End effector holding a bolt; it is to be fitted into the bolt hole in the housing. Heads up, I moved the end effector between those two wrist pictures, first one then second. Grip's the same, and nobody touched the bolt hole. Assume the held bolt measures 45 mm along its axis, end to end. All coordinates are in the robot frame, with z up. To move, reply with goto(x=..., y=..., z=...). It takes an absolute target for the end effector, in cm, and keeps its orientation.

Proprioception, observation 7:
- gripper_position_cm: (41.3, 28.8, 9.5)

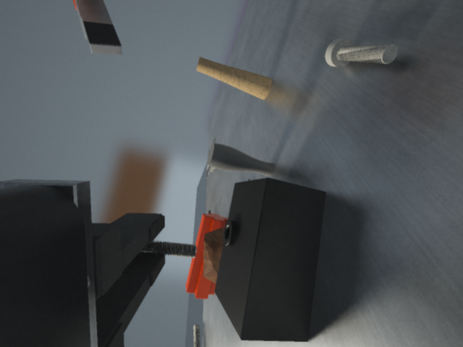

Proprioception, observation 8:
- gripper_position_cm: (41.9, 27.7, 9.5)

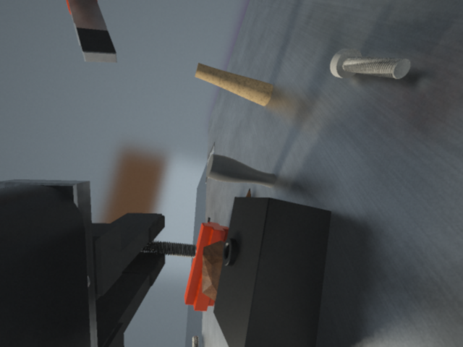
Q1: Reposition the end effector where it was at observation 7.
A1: goto(x=41.3, y=28.8, z=9.5)

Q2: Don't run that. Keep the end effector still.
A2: goto(x=41.9, y=27.7, z=9.5)
